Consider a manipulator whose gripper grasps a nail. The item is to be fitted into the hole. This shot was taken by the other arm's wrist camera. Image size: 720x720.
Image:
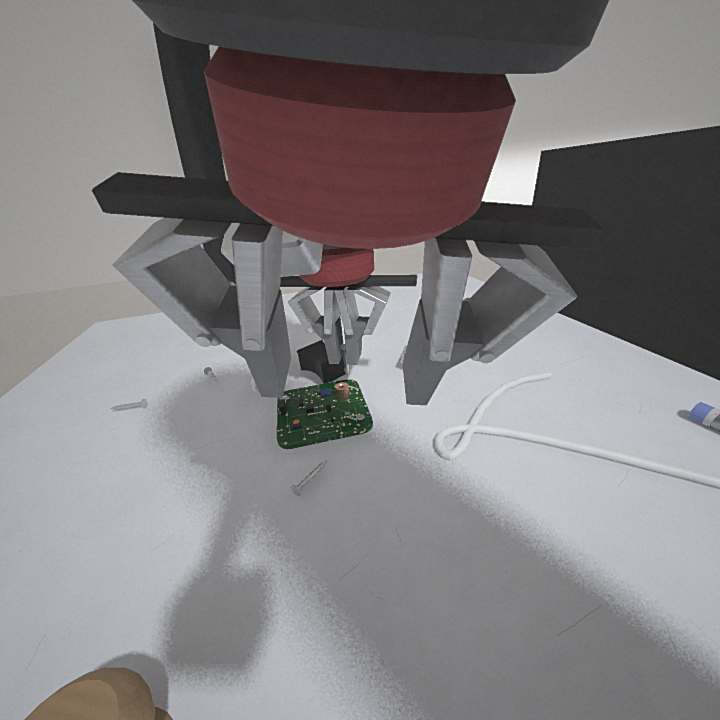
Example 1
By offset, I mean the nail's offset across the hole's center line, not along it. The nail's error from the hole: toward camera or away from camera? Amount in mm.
Away from camera, 10.4 mm.
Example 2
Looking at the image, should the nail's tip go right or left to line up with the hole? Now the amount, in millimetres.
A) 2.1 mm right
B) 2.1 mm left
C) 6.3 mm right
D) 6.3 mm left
D
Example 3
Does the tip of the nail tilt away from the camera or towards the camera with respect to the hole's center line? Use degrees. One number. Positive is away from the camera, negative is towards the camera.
0
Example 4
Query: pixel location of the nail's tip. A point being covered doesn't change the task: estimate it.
(347, 376)
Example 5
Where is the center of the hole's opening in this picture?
(341, 386)
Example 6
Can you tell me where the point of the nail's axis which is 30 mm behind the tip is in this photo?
(344, 348)
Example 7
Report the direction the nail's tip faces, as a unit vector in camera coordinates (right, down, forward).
[0.07, 0.87, 0.49]
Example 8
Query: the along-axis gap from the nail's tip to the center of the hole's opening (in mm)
2.9 mm
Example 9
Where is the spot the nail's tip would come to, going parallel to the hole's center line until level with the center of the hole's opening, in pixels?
(347, 379)
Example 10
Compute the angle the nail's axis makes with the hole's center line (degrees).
0 deg
